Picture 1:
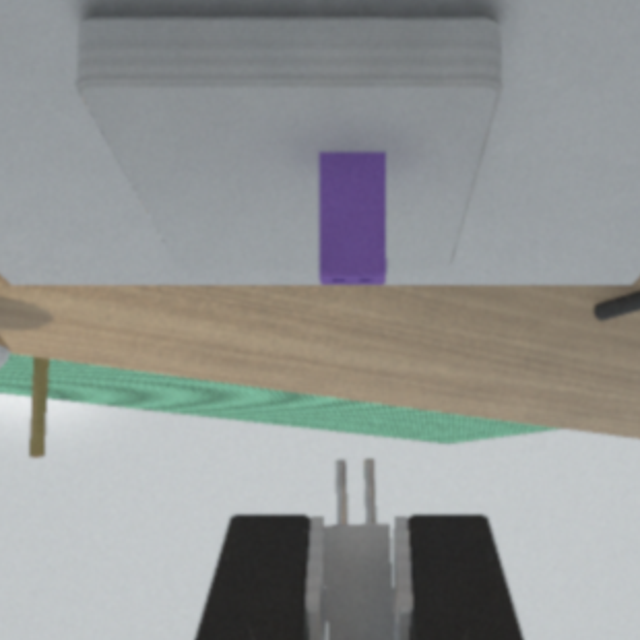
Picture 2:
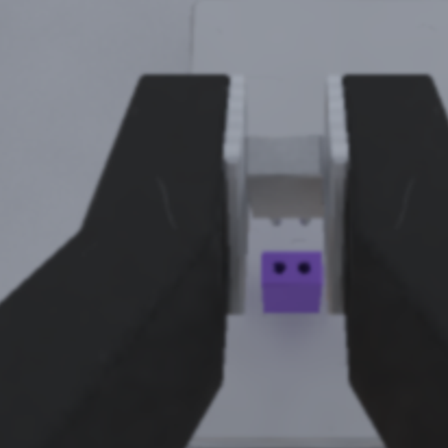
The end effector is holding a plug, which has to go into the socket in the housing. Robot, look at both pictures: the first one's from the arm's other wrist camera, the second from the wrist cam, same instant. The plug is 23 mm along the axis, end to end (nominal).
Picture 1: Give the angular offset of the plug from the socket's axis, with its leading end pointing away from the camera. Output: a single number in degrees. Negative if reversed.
2

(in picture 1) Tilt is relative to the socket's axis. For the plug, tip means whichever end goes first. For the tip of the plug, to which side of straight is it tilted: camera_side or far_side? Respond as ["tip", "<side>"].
["tip", "far_side"]

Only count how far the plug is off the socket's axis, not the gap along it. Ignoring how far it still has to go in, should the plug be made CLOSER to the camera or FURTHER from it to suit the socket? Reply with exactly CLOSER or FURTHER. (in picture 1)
FURTHER

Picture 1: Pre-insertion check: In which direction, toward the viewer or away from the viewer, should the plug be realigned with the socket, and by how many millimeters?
Away from the viewer, 0.7 mm

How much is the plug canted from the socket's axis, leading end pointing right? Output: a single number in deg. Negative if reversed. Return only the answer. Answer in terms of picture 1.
-2

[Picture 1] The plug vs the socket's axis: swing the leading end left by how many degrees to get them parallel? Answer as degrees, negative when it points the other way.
-2
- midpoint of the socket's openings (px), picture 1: (352,280)
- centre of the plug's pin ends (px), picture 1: (354,459)
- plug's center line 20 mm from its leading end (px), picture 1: (360,624)
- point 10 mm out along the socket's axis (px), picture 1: (352,357)
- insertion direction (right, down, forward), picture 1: [0.00, -0.99, 0.17]
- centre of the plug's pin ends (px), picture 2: (290,220)
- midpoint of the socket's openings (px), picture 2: (291,267)
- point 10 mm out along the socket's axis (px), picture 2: (292,246)
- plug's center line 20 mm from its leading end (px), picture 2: (284,165)
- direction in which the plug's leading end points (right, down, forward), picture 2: [0.04, 0.30, 0.95]
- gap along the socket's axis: 23.1 mm
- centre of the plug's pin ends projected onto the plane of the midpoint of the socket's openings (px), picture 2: (289,272)
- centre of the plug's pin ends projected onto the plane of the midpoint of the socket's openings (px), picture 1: (354,279)

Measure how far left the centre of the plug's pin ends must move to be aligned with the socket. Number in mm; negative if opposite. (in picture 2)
-0.3
